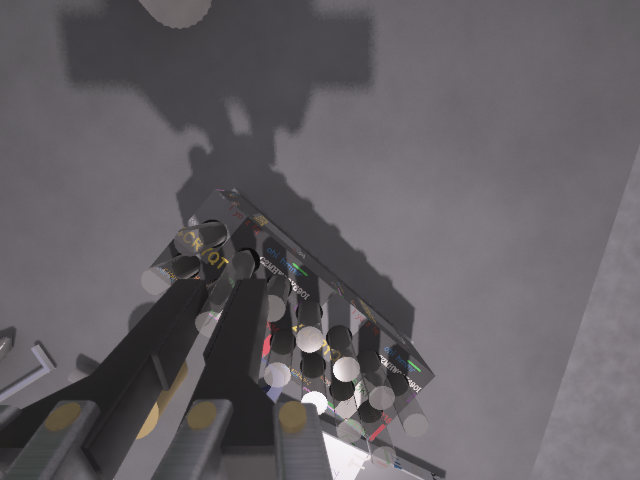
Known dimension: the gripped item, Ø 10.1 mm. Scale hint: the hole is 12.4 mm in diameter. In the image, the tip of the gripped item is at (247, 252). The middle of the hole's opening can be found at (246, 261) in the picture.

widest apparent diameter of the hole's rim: 29 px
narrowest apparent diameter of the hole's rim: 27 px
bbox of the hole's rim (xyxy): [231, 247, 260, 274]
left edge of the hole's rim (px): (231, 261)
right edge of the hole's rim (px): (260, 261)
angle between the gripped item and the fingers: 0 degrees
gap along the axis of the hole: 0.05 cm
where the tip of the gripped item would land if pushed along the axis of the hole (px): (247, 252)
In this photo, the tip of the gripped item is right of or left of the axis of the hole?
right
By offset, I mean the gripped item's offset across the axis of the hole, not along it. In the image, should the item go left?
Yes
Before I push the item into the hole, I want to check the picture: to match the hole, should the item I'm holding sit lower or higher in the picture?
lower
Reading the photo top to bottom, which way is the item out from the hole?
Toward the top
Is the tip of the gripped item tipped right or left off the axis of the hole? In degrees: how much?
right, 2 degrees
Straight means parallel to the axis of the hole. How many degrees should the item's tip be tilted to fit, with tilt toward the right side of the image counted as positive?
-2°
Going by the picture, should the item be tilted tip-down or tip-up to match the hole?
tip-down
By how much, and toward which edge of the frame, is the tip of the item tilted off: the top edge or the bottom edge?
18° toward the top edge
